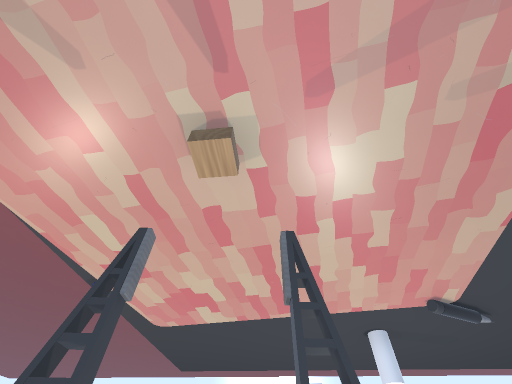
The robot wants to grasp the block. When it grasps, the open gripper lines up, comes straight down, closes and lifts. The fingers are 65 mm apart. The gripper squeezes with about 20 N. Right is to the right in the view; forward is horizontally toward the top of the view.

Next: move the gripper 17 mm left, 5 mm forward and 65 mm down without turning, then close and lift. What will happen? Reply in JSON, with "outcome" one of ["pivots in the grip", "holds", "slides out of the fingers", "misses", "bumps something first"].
{"outcome": "holds"}

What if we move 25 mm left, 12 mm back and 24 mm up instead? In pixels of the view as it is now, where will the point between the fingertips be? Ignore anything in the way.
(162, 288)

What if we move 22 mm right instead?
(260, 234)

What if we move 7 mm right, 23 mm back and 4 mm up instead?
(233, 266)

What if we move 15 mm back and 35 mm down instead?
(226, 207)

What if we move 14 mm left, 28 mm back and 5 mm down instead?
(200, 256)

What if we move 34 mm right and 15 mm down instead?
(280, 213)

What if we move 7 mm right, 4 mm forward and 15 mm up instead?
(227, 254)

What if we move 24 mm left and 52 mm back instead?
(188, 284)
